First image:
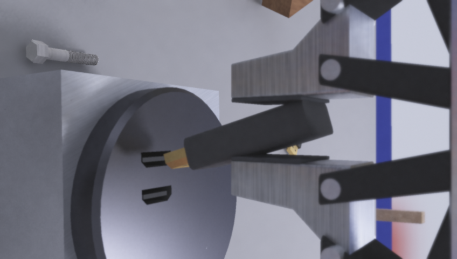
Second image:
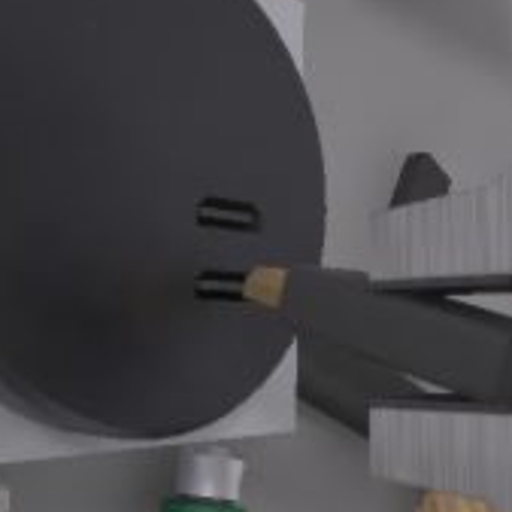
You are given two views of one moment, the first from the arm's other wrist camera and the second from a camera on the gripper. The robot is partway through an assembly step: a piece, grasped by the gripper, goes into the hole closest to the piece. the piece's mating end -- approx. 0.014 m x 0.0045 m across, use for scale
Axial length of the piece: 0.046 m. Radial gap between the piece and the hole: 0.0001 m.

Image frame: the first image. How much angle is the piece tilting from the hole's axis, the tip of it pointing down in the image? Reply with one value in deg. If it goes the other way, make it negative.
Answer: +14
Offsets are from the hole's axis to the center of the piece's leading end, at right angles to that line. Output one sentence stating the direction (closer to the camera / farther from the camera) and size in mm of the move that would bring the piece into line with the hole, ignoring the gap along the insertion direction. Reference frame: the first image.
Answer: Move it 1 mm farther from the camera.
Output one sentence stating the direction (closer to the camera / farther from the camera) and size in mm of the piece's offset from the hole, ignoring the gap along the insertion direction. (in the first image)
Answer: The piece is 1 mm closer to the camera.
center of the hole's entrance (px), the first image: (156, 159)
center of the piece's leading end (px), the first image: (179, 160)
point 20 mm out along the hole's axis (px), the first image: (209, 159)
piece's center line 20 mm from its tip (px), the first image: (234, 143)
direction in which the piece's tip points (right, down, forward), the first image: [-0.82, 0.27, 0.50]
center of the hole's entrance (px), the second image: (229, 285)
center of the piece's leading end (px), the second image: (277, 283)
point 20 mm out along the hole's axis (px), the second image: (324, 284)
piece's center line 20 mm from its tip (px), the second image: (376, 316)
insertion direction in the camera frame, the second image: [-0.79, -0.03, 0.61]
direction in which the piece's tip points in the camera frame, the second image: [-0.76, -0.27, 0.59]
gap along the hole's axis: 10 mm
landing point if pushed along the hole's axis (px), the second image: (233, 283)
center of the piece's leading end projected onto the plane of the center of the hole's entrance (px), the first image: (154, 160)
